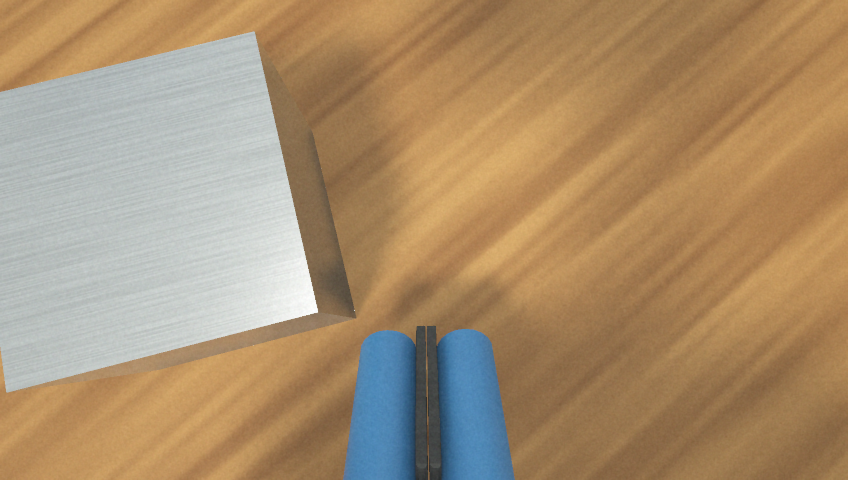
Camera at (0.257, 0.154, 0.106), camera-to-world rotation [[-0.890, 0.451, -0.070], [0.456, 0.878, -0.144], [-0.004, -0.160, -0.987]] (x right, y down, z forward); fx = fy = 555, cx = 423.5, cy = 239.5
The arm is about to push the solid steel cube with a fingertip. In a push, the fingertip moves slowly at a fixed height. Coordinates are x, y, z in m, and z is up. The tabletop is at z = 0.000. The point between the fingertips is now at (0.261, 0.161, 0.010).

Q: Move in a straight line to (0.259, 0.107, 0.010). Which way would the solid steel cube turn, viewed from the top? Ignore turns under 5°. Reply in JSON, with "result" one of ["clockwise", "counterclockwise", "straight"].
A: {"result": "counterclockwise"}
